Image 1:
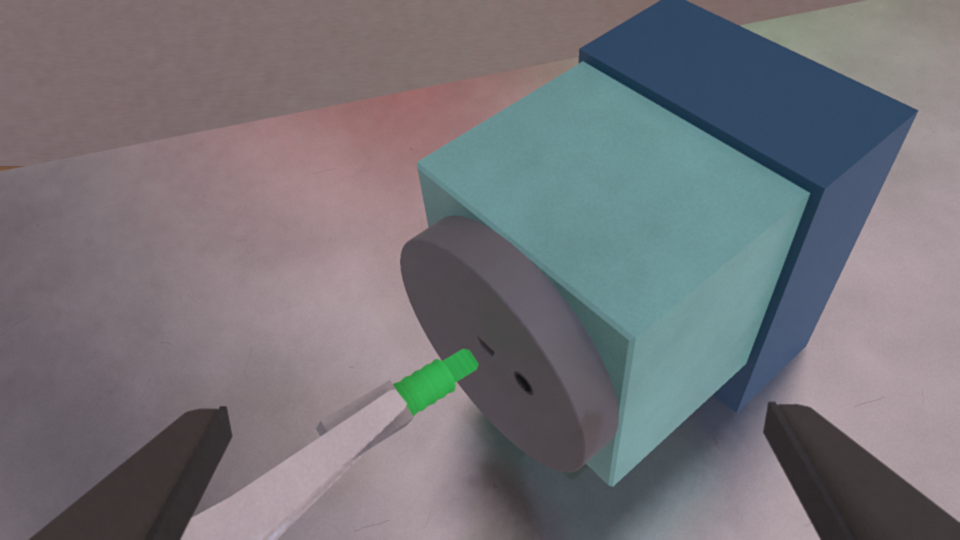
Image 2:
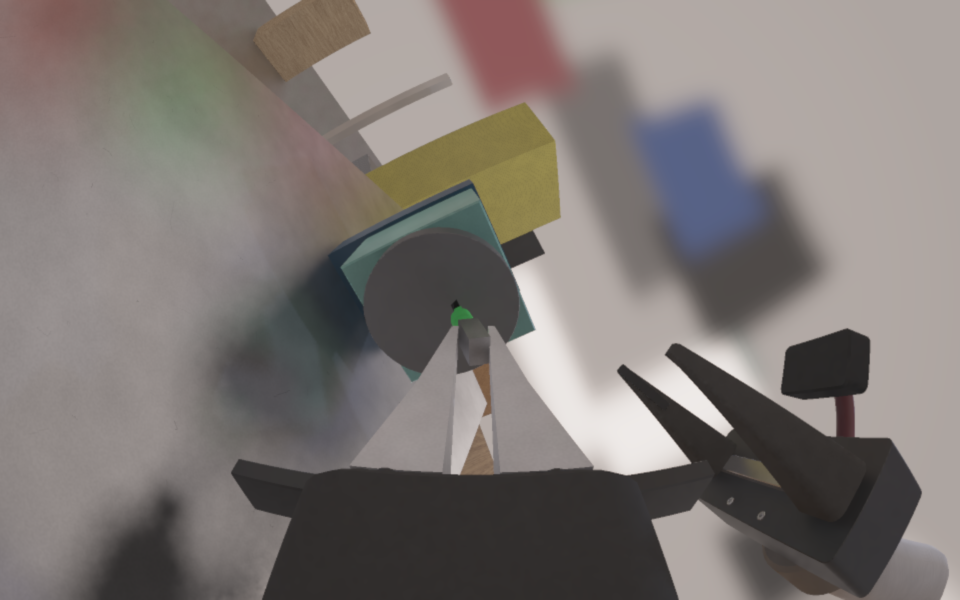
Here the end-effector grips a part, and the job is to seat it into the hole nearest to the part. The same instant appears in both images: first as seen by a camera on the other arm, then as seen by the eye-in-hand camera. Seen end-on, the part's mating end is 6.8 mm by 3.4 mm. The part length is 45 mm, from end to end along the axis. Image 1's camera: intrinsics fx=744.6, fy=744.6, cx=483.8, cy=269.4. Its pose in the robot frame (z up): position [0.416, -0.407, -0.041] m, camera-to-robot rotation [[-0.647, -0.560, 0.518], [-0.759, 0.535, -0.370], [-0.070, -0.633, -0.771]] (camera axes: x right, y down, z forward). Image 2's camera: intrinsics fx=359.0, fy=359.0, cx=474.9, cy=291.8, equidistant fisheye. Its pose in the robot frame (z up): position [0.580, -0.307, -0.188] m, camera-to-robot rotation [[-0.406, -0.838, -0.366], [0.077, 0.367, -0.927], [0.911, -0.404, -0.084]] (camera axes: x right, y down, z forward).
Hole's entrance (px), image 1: (486,347)
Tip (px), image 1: (472,358)
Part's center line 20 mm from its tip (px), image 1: (414,393)
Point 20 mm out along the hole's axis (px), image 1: (429,390)
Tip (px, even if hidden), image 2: (456,311)
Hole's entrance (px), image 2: (456,307)
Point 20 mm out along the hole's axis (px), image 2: (457,325)
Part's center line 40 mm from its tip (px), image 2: (476,345)
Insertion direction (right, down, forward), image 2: [-0.08, -0.37, 0.93]
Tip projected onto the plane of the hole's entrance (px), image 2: (456,307)
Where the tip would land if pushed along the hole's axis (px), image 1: (486,347)

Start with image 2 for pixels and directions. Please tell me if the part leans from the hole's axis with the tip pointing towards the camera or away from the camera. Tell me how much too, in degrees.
Away, 4°

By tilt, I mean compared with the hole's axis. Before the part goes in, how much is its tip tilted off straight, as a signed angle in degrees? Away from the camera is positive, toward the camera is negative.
+4°

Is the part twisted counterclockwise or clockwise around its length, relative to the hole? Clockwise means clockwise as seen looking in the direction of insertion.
Clockwise

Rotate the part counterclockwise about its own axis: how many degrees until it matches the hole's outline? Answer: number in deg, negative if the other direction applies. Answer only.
24

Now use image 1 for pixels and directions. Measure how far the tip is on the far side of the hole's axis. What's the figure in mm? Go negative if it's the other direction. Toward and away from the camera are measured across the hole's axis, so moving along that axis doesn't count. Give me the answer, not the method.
-0.2

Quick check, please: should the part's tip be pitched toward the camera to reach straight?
Yes

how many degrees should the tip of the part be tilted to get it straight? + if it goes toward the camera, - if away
+9°
